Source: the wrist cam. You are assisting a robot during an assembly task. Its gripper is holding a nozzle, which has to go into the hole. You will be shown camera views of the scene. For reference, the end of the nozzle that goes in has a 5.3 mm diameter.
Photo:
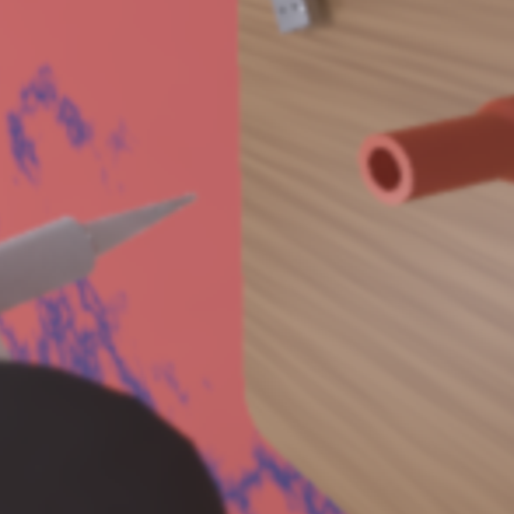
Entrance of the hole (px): (384, 169)
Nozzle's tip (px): (194, 196)
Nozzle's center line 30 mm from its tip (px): (22, 269)
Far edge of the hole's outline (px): (369, 172)
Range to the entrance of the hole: 17.9 cm
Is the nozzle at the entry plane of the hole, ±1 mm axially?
No
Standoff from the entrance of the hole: 38.7 mm
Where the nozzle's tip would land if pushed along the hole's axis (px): (414, 148)
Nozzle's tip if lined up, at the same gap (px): (172, 216)
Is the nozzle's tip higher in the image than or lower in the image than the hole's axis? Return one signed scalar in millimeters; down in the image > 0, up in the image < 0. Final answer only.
-2.1
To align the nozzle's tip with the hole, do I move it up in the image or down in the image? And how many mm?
Down, 2.1 mm
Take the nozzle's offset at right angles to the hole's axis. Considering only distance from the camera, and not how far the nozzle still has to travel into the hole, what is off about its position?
It is too close to the camera
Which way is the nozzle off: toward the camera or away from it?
Toward the camera, 7.9 mm.
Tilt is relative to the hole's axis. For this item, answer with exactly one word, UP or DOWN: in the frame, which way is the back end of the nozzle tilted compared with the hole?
DOWN
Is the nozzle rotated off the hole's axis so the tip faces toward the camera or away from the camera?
Away
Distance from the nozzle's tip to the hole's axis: 8.2 mm
